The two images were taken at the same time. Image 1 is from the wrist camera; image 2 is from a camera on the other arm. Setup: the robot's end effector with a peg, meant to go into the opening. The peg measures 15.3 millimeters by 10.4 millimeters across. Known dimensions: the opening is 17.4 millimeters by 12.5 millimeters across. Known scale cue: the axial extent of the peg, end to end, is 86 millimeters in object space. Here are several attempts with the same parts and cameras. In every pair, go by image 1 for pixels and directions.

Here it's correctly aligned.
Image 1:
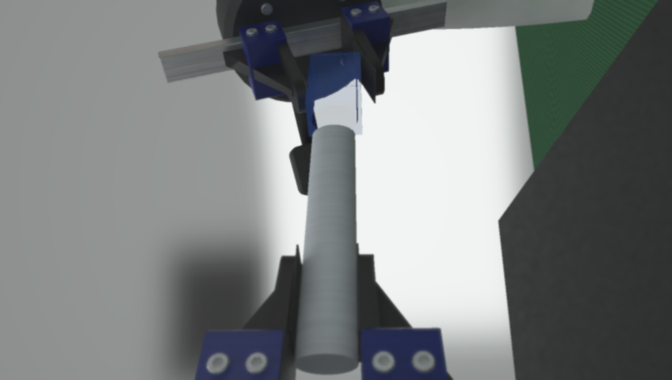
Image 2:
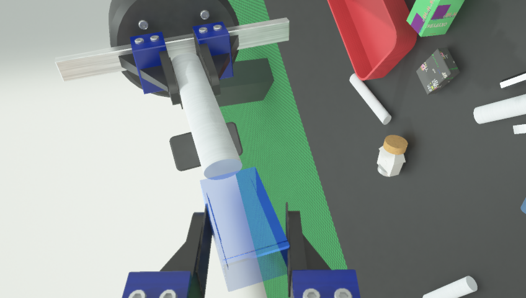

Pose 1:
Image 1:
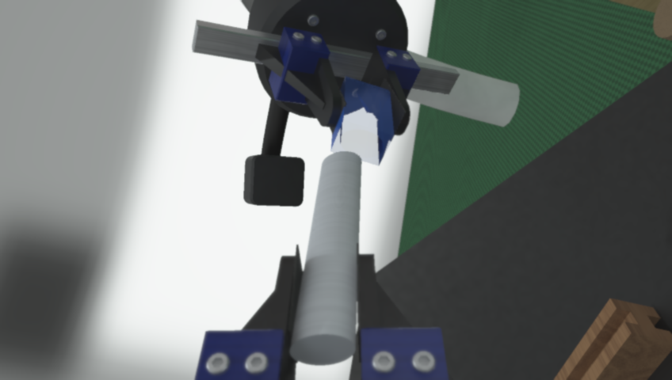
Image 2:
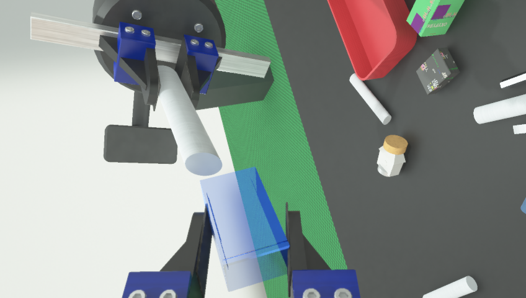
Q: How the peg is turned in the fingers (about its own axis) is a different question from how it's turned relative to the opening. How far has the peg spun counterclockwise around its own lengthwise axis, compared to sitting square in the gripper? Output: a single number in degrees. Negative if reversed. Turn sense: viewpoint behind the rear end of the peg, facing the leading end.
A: 12
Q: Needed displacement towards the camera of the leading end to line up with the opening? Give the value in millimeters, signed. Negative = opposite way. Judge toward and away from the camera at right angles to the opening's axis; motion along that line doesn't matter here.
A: 1.0
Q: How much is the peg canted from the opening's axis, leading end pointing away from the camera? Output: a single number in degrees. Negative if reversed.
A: 7
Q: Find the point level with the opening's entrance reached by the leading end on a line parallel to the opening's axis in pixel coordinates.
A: (342, 145)

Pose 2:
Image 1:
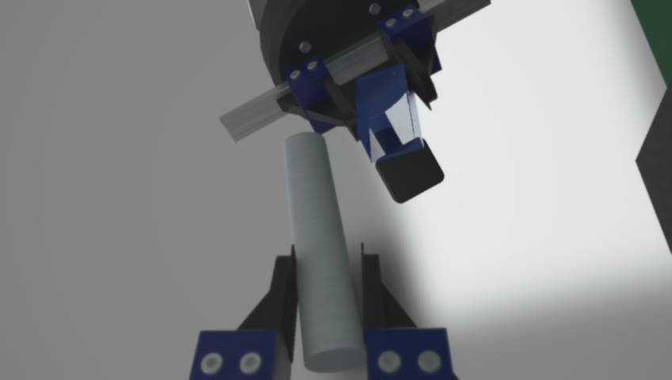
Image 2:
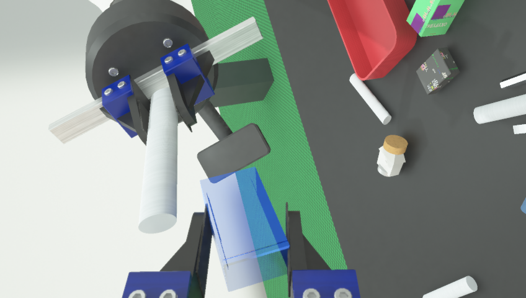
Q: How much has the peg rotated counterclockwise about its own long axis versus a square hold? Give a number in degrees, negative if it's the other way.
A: 0
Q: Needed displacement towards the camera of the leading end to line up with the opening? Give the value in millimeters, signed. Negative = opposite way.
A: -1.3
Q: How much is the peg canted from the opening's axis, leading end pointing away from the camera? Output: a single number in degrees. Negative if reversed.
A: 4
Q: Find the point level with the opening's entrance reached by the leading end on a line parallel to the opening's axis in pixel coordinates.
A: (305, 139)

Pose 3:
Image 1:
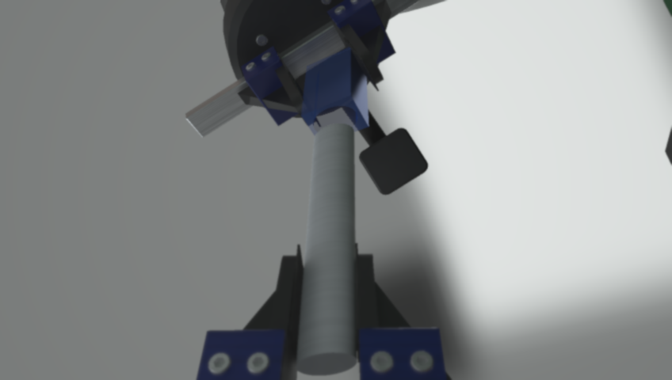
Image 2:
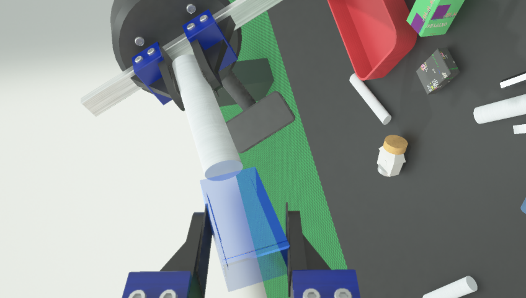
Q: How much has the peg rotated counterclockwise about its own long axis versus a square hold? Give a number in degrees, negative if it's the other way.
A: 24
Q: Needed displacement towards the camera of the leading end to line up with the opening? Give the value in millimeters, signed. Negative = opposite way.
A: -1.0
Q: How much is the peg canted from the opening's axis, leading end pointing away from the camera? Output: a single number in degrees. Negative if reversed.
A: 0
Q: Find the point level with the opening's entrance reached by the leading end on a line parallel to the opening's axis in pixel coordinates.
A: (334, 119)

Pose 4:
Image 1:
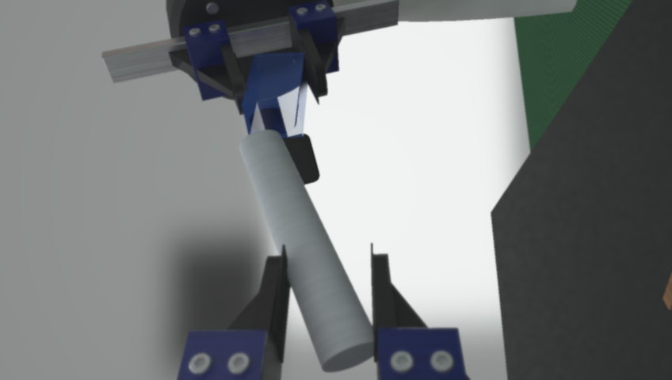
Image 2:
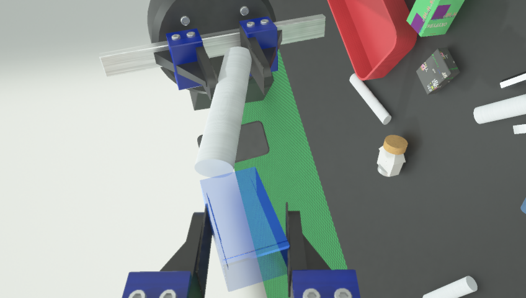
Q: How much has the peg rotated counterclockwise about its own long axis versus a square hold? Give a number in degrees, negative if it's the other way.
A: 0
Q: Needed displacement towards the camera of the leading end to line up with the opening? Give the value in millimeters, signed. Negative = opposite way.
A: 1.1
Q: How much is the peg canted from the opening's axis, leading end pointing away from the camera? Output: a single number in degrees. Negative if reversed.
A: 6
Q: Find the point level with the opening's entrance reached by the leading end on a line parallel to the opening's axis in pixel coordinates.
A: (264, 122)

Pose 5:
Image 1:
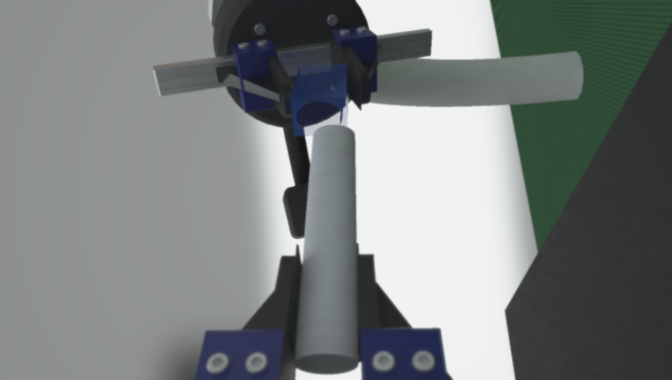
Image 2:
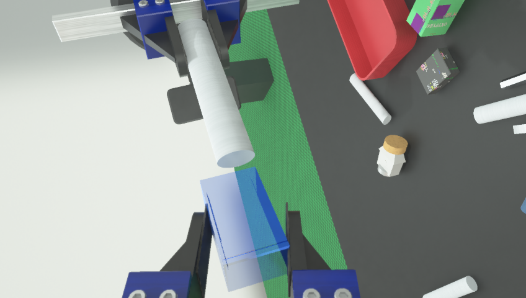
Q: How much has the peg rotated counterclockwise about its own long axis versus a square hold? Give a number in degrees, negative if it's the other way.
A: 0
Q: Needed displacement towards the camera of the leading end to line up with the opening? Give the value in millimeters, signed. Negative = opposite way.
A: 1.1
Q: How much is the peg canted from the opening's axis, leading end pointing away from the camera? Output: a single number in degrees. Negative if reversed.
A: -11
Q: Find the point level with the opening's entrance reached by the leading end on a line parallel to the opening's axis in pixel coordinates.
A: (335, 121)
